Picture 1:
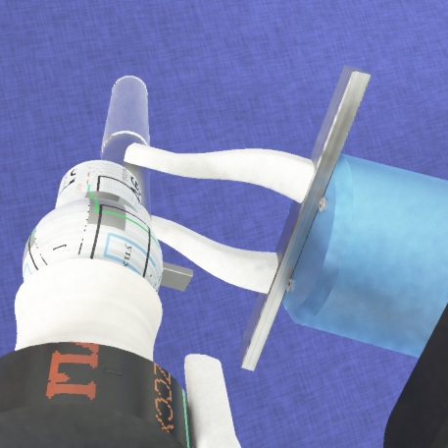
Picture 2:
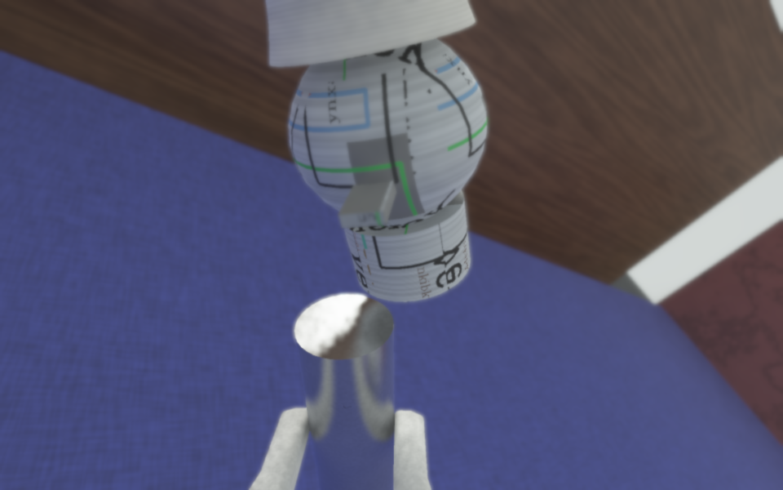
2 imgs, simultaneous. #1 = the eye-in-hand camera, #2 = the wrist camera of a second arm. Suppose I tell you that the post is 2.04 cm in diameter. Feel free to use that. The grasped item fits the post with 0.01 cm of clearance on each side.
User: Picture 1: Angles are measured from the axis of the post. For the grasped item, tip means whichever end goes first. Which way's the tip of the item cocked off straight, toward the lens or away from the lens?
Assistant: Toward

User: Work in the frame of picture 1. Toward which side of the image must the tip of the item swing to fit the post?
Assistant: Right

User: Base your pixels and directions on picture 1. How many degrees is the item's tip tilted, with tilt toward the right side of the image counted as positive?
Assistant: -2°

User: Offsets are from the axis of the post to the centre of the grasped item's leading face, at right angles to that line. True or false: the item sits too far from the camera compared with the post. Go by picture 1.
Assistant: False

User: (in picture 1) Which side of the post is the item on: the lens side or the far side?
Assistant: the lens side
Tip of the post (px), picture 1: (120, 225)
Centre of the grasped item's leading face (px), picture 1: (100, 193)
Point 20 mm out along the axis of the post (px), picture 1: (118, 260)
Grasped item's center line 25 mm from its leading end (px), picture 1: (94, 252)
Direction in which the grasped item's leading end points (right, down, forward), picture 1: [0.02, -0.53, 0.85]
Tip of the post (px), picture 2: (344, 323)
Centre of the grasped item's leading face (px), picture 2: (413, 265)
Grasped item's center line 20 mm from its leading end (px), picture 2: (397, 180)
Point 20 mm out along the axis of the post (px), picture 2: (337, 238)
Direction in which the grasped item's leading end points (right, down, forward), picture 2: [0.18, 0.84, 0.51]
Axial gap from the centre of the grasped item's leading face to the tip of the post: 8.7 mm
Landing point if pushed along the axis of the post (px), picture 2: (412, 298)
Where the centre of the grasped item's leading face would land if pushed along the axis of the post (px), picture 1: (102, 181)
